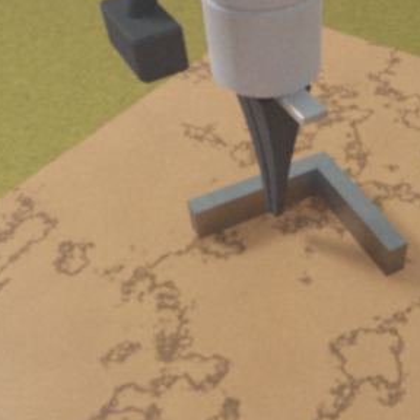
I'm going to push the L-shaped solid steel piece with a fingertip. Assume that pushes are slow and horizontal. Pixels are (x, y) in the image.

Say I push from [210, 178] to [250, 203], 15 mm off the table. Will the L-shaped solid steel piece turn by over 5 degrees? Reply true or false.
true
